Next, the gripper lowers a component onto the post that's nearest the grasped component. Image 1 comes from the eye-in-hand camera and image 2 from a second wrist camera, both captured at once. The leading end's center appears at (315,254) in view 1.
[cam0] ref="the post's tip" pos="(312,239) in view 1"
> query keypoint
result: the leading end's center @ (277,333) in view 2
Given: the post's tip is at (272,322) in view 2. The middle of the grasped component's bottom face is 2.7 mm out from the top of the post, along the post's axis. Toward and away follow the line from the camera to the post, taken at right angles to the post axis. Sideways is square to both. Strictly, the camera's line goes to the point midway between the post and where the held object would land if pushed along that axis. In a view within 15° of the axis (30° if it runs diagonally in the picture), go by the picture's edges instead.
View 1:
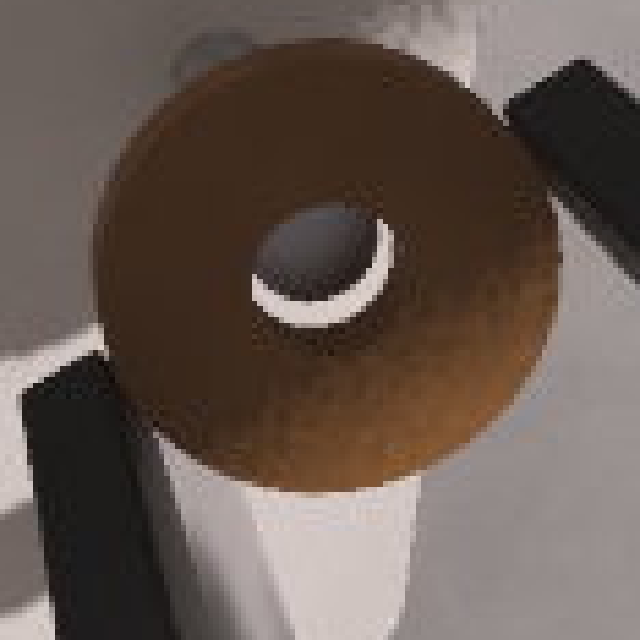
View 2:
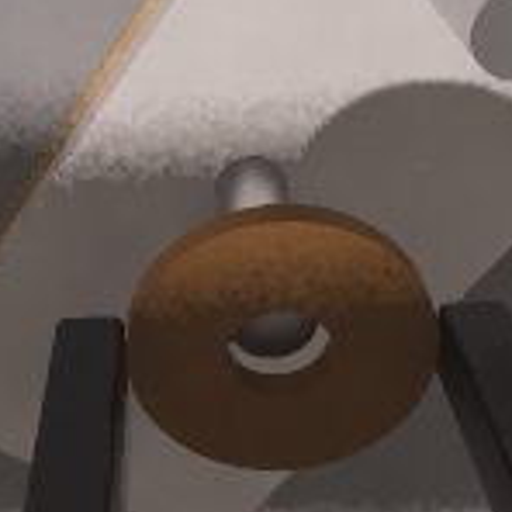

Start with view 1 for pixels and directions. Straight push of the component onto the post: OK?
Yes. It's lined up and straight, so push it straight on.
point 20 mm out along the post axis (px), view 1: (377,355)
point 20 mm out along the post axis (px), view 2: (287,418)
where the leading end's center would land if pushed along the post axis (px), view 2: (275,322)
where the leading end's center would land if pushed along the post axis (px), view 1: (308,240)
